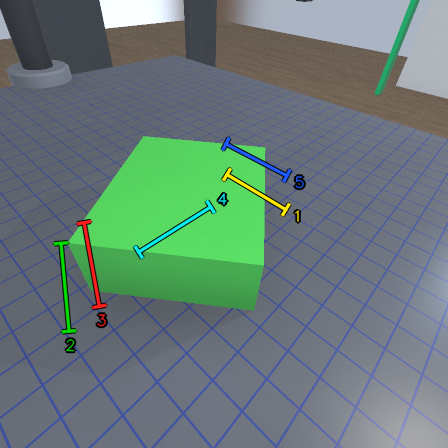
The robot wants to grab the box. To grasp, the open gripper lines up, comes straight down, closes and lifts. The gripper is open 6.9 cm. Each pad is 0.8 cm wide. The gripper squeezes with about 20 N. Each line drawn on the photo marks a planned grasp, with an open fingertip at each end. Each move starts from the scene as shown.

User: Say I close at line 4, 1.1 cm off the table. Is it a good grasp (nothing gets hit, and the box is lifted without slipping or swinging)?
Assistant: No.

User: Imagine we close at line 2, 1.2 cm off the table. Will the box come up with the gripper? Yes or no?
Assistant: No
